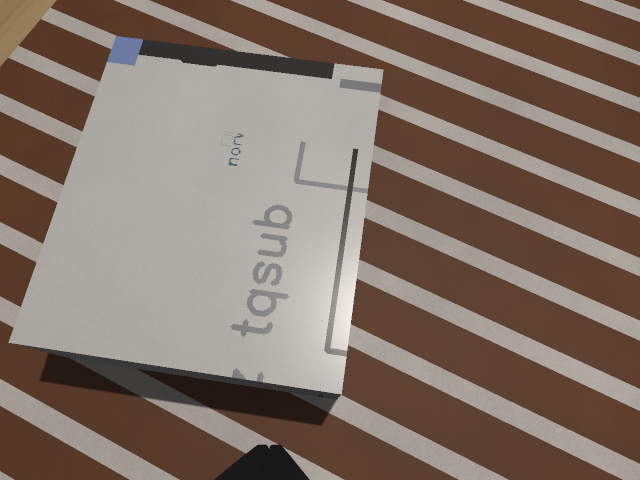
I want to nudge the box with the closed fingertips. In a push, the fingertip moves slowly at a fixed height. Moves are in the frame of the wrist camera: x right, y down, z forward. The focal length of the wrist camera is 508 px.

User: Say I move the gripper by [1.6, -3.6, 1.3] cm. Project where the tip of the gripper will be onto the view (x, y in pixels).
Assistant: [327, 313]

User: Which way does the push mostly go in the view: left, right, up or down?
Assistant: up

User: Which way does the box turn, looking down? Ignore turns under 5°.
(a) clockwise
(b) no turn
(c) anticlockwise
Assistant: c

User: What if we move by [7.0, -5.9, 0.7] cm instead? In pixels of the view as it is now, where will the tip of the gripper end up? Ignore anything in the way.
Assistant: [515, 238]
